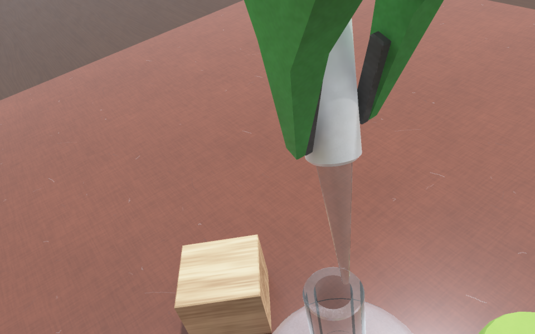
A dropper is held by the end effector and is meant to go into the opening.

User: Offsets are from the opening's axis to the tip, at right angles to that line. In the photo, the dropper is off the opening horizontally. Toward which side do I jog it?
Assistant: The left side
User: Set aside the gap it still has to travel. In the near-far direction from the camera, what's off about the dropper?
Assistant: It's too far from the camera.
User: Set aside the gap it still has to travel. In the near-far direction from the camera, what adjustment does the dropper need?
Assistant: Move it nearer the camera.
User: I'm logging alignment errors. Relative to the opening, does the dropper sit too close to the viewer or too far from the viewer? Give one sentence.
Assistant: It sits too far from the viewer.
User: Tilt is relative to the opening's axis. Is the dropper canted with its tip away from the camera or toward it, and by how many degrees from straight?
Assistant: Tip toward the camera, 21°
